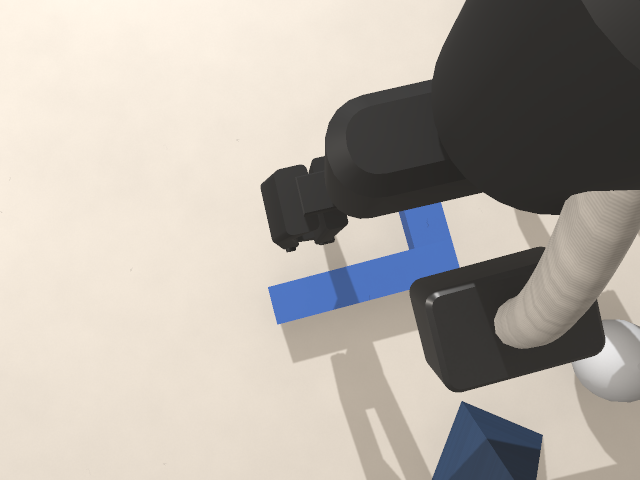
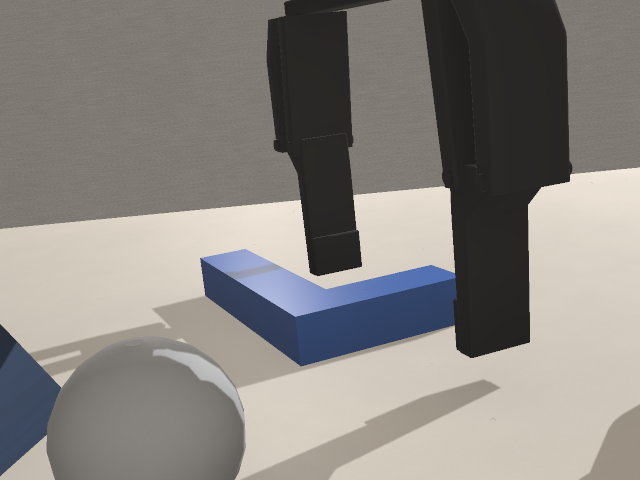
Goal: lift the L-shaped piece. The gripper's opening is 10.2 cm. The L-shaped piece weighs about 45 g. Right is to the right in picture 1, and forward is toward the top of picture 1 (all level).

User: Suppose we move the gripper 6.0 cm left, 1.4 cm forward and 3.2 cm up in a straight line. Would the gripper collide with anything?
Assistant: No.
